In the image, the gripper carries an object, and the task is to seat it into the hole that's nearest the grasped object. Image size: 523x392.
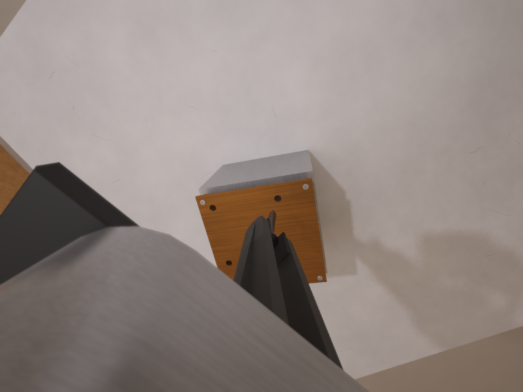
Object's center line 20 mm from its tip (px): (271, 223)
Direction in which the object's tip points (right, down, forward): [0.11, -0.37, 0.92]
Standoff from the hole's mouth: 26.6 mm
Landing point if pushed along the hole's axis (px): (276, 196)
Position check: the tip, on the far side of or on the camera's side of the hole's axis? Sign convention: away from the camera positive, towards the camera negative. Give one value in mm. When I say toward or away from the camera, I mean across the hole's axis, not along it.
-1.8
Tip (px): (273, 210)
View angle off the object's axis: 25°
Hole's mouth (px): (277, 198)
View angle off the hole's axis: 23°
